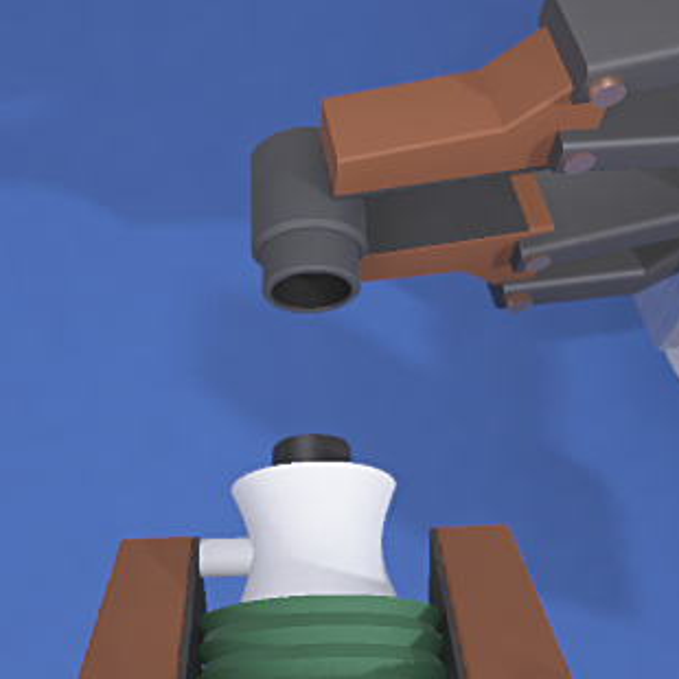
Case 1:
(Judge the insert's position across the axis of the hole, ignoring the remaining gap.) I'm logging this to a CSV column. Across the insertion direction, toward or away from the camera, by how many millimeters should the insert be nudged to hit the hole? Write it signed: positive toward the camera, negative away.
-3.2

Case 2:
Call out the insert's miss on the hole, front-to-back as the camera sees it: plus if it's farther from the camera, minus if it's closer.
-3.2 mm

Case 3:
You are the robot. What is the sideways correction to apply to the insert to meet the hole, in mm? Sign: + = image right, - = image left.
+1.1 mm

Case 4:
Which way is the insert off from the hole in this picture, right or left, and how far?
Left, 1.1 mm
